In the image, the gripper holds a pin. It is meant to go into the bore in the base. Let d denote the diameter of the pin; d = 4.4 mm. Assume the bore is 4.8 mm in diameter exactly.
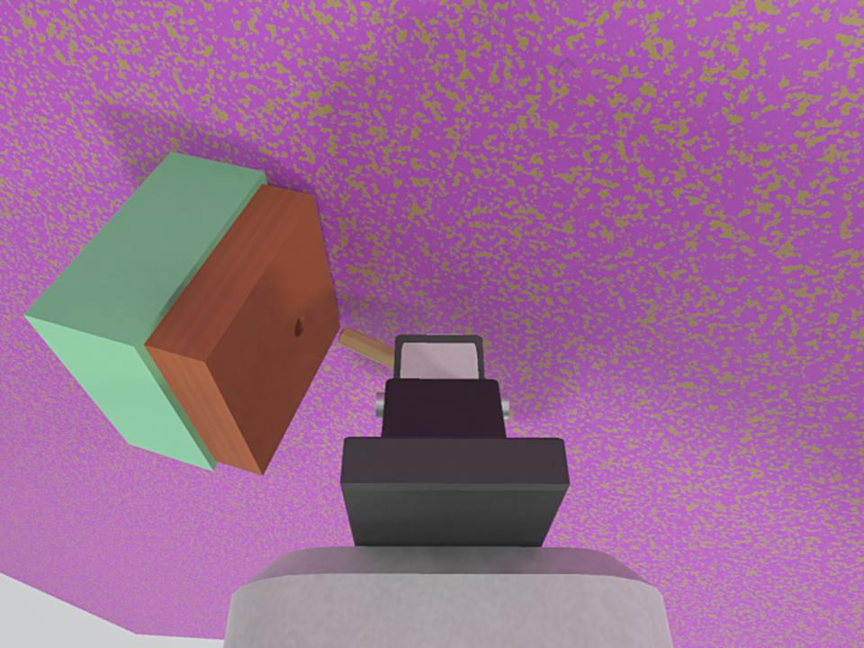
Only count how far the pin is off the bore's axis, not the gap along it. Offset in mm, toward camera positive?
-7.4 mm

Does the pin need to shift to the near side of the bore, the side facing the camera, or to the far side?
near

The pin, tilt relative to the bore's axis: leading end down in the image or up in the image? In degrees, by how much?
up, 9 degrees

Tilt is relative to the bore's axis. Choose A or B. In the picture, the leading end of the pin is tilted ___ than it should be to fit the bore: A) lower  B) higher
B

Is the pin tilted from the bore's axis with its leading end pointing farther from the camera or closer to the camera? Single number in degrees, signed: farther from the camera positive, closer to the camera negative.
-2
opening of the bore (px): (299, 326)
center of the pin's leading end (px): (341, 334)
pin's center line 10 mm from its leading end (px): (380, 352)
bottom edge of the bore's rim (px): (296, 337)
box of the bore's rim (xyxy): [294, 315, 304, 337]
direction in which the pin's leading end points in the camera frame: [-0.90, -0.40, 0.18]
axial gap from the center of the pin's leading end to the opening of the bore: 7.2 mm
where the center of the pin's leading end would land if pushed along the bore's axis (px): (312, 327)
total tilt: 10 degrees
